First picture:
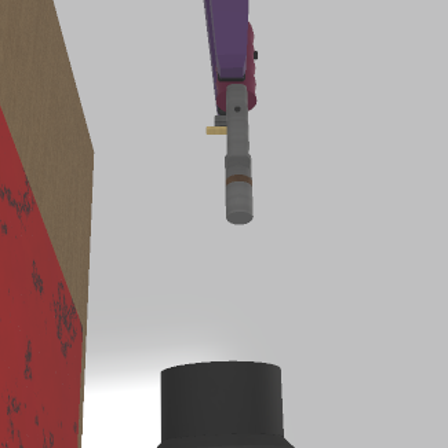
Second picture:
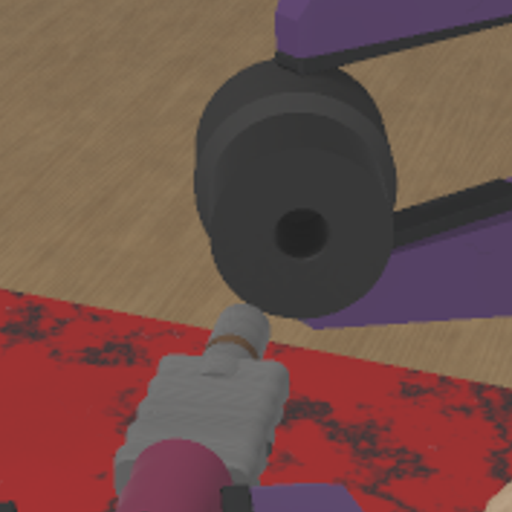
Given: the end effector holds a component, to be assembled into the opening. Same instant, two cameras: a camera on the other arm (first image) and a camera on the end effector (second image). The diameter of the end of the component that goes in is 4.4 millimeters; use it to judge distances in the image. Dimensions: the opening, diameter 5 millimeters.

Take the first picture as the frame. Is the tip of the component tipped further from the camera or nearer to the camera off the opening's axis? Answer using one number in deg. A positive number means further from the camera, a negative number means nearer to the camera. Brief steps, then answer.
Tip at (239, 218)
20 mm back along its center line: (236, 117)
If it were straight, that would be at (235, 105)
The difference has a component of 10.5 px further from the camera
At about 2.65 px/mm, that's 10.5 / 2.65 = 4.0 mm
Its back end leans asin(4.0 / 20) = 12° that way, so its tip points nearer to the camera
Answer: -12
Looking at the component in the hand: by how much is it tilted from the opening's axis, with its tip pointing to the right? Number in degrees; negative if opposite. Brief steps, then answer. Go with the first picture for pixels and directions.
Tip at (239, 218)
20 mm back along its center line: (236, 117)
If it were straight, that would be at (235, 105)
The difference has a component of 0.9 px to the right
At about 5.93 px/mm, that's 0.9 / 5.93 = 0.2 mm
Its back end leans asin(0.2 / 20) = 1° that way, so its tip points to the left
Answer: -1
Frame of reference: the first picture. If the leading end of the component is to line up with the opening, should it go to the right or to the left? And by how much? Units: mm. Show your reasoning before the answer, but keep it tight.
Tip at (239, 218), opening at (221, 371)
Gap along the axis ≈ 25.5 mm
Pushed straight in, it lands at (244, 376)
Its miss has a component of 23.7 px to the right
Scale that way ≈ 6.79 px/mm
Offset = 23.7 / 6.79 = 3.5 mm
Answer: Left, 3.5 mm
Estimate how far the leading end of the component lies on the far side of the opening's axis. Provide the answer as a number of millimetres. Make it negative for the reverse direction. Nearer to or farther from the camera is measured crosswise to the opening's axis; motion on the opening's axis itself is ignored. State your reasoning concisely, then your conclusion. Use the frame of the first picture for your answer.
The first picture: tip at (239, 218), opening at (221, 371)
The second picture: tip at (244, 327), opening at (301, 235)
Let g be the gap along the axis, d the offset away from the first picture's camera, and s the offset to the right in the first picture
s ≈ 3.5 mm
In the first picture it looks 24.2 mm out along the axis: 0.99 g - 0.16 d = 24.2
In the second picture it looks -5.5 mm across the axis (right is positive): -0.99 d + 0.12 s = -5.5
Solving: g = 25.4 mm, d = 6.0 mm
Answer: 6.0
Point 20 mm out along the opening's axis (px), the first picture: (217, 240)
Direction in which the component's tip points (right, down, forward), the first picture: [0.05, 0.88, -0.48]
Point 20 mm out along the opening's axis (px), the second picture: (314, 334)
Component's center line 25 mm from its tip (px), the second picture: (177, 497)
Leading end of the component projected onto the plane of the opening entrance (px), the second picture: (238, 201)
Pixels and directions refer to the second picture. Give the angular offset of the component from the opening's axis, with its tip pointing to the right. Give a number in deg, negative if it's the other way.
11
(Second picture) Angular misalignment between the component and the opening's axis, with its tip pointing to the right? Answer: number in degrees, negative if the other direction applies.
11
